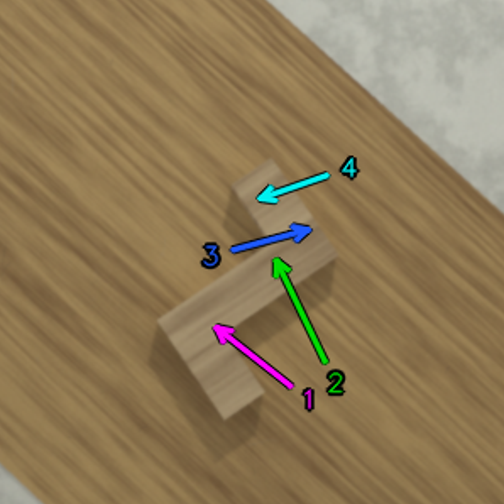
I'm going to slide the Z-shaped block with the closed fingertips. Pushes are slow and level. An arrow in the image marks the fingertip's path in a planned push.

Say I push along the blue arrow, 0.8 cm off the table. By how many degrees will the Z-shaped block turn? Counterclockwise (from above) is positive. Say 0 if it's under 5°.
-18
